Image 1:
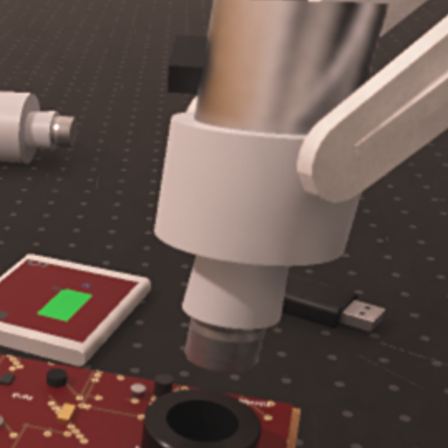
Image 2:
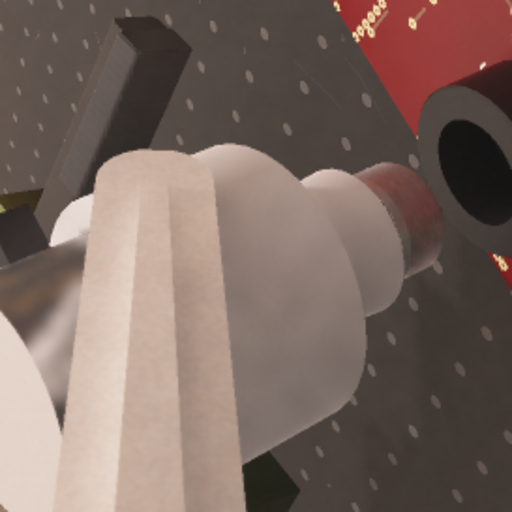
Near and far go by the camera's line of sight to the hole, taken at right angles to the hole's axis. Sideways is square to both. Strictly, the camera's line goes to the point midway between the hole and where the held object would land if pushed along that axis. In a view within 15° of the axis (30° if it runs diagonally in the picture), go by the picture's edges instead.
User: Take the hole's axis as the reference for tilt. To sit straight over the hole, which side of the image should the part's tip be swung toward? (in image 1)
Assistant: Right

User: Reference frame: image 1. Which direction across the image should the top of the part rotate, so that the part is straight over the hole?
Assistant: Left

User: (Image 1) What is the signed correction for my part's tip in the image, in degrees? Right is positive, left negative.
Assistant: 2°

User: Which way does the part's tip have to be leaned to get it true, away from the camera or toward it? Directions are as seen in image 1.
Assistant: Away

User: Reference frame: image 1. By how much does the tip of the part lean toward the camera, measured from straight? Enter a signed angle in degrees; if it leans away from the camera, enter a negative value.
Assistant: 9°

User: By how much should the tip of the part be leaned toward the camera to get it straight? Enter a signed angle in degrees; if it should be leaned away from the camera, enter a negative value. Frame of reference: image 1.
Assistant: -9°

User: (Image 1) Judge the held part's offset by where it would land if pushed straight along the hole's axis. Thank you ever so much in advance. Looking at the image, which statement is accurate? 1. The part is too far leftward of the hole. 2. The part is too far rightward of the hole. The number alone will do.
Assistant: 2

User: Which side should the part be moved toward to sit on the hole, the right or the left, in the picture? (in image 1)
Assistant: left

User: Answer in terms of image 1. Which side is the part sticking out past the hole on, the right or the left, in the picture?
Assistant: right

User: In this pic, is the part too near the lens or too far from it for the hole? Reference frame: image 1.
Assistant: Too far

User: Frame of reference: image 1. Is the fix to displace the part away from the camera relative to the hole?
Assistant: No

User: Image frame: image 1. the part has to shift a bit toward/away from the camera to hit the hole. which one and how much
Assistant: toward, 2.3 mm
